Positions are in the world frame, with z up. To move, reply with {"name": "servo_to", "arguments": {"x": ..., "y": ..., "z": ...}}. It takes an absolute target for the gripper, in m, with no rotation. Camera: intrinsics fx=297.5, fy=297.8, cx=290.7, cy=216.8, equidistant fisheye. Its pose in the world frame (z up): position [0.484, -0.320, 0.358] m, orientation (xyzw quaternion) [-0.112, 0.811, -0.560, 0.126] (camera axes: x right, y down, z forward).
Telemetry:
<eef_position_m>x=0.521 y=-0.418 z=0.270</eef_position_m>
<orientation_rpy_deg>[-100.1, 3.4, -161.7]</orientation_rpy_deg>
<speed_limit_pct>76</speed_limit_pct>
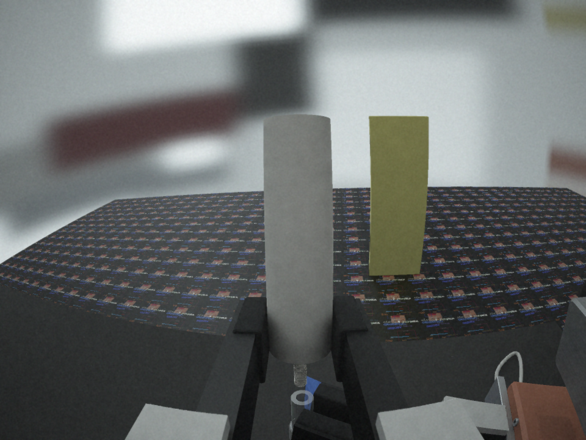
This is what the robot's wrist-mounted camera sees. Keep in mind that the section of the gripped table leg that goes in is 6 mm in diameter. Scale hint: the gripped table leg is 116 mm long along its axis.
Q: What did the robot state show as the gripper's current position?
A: x=0.521 y=-0.418 z=0.270
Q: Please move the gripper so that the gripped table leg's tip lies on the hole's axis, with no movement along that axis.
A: {"name": "servo_to", "arguments": {"x": 0.522, "y": -0.424, "z": 0.269}}
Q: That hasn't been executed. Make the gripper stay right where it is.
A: {"name": "servo_to", "arguments": {"x": 0.521, "y": -0.418, "z": 0.270}}
